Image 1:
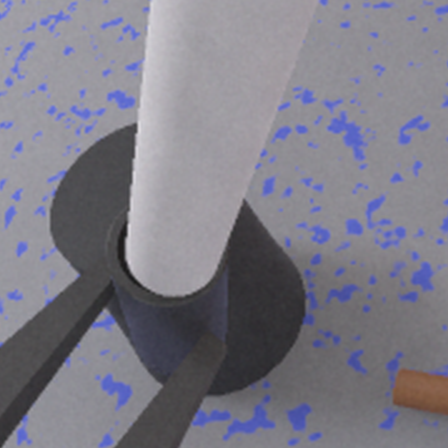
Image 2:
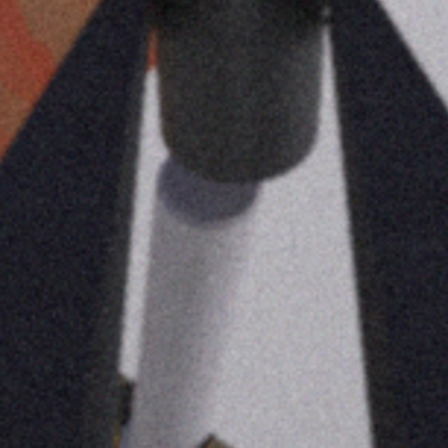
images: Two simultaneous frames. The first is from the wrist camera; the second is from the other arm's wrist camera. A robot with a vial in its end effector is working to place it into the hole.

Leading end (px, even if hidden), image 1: (172,253)
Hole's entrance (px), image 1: (167,246)
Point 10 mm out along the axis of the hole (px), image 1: (163,222)
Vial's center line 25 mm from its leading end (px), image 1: (188,183)
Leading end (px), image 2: (210,181)
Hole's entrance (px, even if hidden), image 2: (239,125)
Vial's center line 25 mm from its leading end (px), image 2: (195,273)
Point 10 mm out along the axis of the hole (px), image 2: (239,173)
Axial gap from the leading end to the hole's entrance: 8.3 mm
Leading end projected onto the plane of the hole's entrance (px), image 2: (209,141)
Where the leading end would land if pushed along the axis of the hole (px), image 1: (174,272)
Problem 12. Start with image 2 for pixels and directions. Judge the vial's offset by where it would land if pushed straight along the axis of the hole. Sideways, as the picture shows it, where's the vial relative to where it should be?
Too far left
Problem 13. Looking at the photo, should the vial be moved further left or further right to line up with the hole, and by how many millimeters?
Further right, 4.0 mm
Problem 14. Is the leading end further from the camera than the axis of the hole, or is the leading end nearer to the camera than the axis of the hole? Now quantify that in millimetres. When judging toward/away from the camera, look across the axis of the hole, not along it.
2.8 mm nearer
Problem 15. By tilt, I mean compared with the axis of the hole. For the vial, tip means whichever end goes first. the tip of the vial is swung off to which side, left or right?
right
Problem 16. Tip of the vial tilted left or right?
Right
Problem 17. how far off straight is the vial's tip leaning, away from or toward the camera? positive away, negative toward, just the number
-4°
